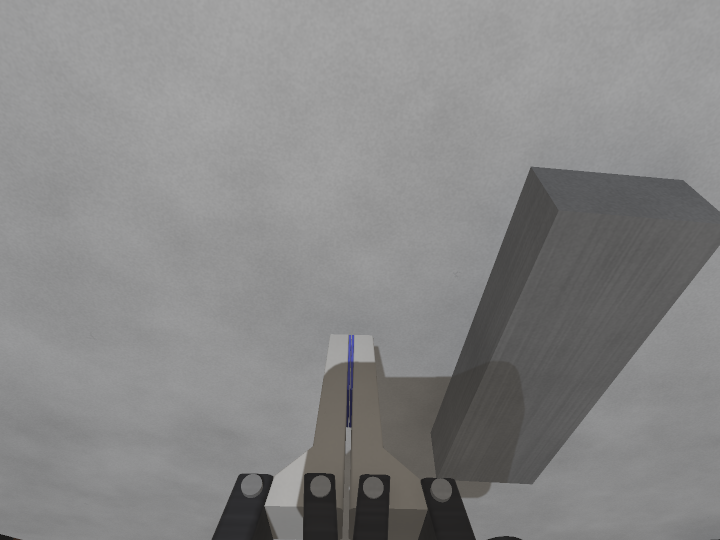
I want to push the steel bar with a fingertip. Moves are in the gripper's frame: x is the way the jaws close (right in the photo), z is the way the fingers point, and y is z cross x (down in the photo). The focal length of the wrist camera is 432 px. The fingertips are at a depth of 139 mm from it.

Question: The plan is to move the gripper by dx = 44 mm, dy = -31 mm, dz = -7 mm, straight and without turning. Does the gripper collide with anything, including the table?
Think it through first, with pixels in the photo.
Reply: Path of the gripper's tip: (350, 355) to (517, 306)
Height above the table: 9 mm to 16 mm
After 42 mm, a finger hits the steel bar at (494, 355).
Answer: Yes.

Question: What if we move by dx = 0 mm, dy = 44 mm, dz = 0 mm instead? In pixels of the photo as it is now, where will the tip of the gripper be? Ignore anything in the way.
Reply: (348, 428)
